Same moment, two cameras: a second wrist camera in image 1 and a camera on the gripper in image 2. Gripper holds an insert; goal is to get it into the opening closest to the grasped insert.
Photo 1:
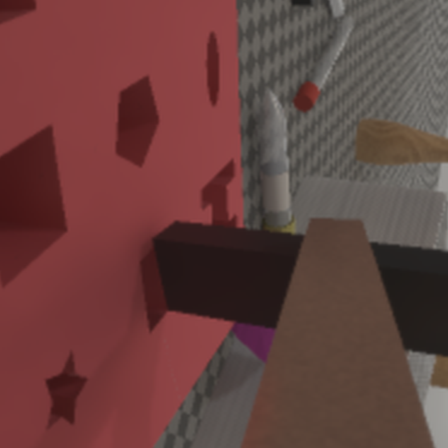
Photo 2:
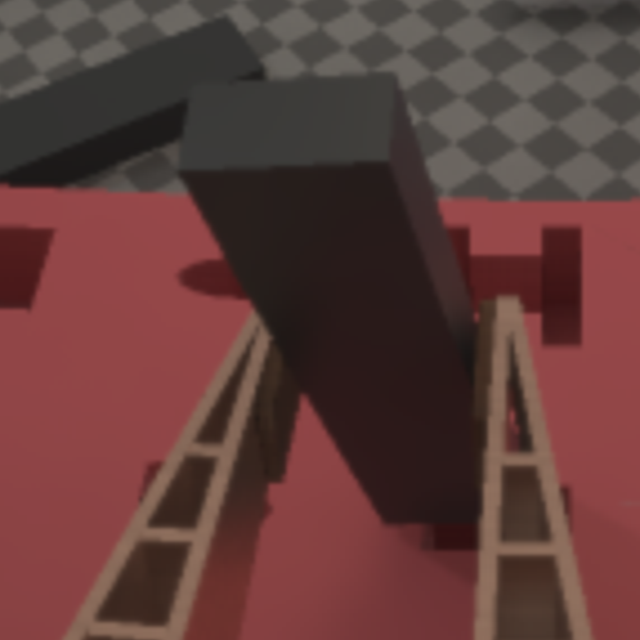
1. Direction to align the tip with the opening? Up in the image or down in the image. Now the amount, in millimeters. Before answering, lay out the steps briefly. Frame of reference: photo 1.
Tip at (171, 265), opening at (154, 287)
Gap along the axis ≈ 4.2 mm
Pushed straight in, it lands at (155, 263)
Its miss has a component of 23.8 px up in the image
Scale that way ≈ 4.21 px/mm
Offset = 23.8 / 4.21 = 5.7 mm
So: down, 5.7 mm
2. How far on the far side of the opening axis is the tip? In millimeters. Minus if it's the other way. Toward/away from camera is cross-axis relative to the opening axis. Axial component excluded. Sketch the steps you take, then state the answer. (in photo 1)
Photo 1: tip at (171, 265), opening at (154, 287)
Photo 2: tip at (454, 491), opening at (496, 517)
Let g be the gap along the axis, d the offset away from photo 1's camera, and s the offset downward in photo 1
s ≈ -5.7 mm
In photo 1 it looks 3.0 mm out along the axis: 0.91 g + 0.42 d + 0.01 s = 3.0
In photo 2 it looks -5.5 mm across the axis (right is positive): 0.63 d + 0.78 s = -5.5
Solving: g = 4.1 mm, d = -1.7 mm
So: -1.7
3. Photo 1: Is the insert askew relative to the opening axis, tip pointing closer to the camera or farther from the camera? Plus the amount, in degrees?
farther, 11°
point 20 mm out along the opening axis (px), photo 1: (232, 300)
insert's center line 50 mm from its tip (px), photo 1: (371, 293)
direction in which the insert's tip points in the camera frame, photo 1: [-0.91, -0.12, 0.39]
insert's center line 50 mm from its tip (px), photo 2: (373, 319)
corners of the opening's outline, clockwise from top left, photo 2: (425, 483), (570, 484), (571, 551), (421, 549)
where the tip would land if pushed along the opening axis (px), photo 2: (455, 506)
